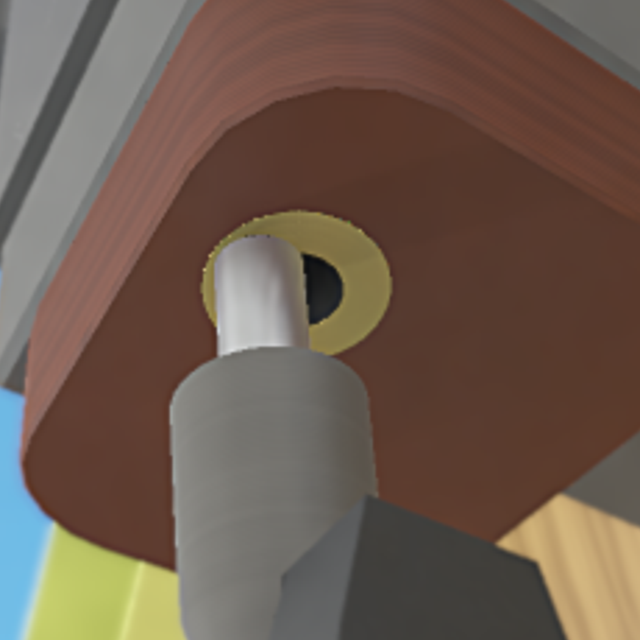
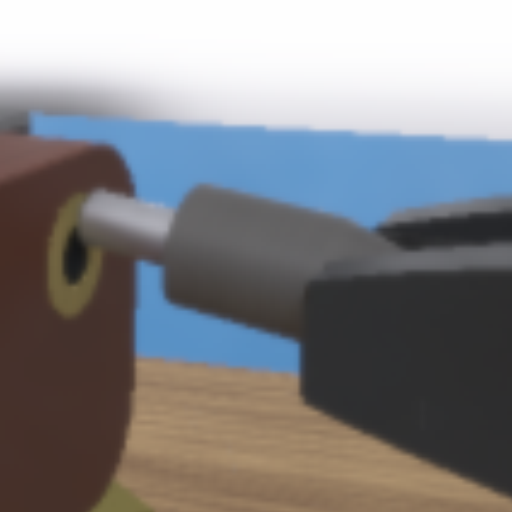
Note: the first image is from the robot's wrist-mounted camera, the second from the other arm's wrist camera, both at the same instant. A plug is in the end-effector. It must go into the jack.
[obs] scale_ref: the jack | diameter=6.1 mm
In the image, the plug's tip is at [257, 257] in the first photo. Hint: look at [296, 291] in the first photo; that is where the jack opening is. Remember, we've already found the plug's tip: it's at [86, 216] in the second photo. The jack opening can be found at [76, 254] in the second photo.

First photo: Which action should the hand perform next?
Swing the plug's tail end 3° left and 6° toward the camera, pivoting on its tip. Shift the plug 2 mm right and 3 mm away from the camera. Then guide it straight in.
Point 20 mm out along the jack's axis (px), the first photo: [300, 553]
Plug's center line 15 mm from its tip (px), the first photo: [273, 470]
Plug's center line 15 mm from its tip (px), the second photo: [230, 255]
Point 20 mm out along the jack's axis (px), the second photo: [278, 284]
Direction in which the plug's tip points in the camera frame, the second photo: [-0.81, -0.23, 0.53]
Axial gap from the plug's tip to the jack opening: 0 mm
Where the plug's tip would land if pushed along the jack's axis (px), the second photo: [82, 215]
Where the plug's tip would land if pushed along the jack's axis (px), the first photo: [257, 252]
